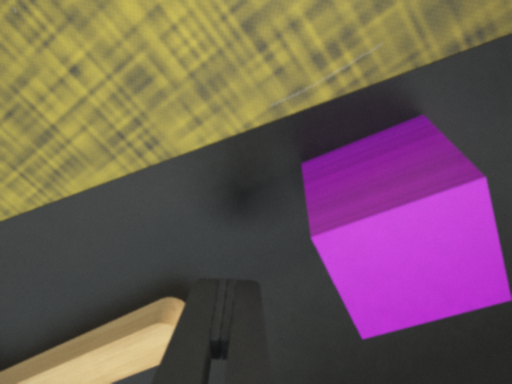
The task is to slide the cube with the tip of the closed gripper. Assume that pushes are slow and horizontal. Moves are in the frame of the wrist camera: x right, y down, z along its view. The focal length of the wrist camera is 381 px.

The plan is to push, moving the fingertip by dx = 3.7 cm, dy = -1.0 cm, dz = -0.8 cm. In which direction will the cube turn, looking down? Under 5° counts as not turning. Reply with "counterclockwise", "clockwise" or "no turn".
counterclockwise
